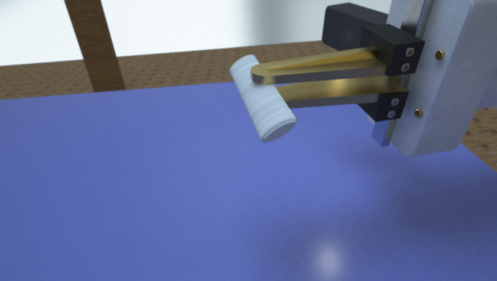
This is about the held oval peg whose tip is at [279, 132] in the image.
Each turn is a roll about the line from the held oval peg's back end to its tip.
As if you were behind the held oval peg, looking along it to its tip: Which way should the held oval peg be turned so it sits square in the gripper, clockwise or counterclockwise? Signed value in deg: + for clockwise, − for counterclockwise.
-30
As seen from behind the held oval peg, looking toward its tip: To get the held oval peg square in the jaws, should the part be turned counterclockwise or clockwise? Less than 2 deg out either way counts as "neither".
counterclockwise
